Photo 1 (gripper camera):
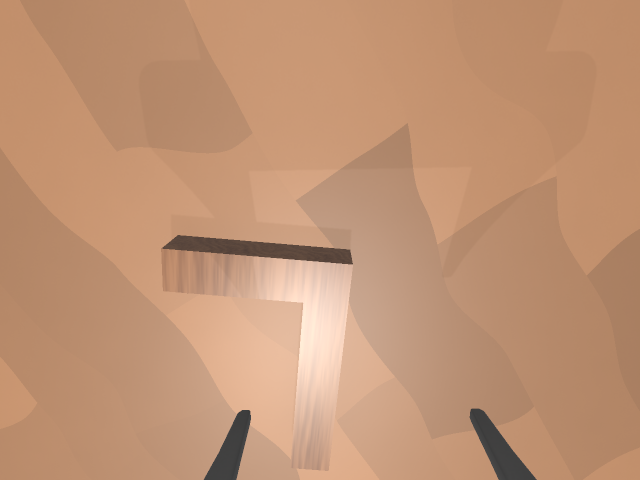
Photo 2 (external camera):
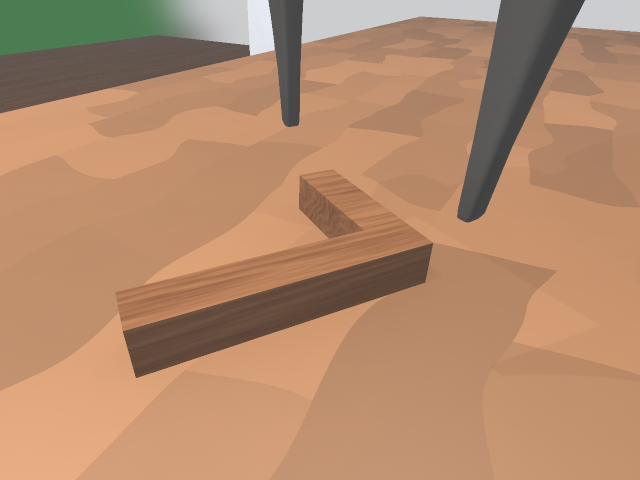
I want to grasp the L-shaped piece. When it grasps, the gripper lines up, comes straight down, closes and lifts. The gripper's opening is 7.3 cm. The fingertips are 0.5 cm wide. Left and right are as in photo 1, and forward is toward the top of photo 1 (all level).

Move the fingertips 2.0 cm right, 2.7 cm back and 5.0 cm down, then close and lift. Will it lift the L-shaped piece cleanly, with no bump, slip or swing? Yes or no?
No

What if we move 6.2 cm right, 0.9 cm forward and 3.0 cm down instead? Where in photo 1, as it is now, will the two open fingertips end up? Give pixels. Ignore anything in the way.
(418, 342) and (603, 340)

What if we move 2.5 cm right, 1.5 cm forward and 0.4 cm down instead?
(324, 370) and (546, 369)

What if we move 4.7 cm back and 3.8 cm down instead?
(271, 437) and (428, 436)

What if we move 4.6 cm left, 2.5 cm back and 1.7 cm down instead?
(148, 432) and (331, 431)

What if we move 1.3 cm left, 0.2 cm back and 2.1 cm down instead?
(228, 379) and (416, 377)
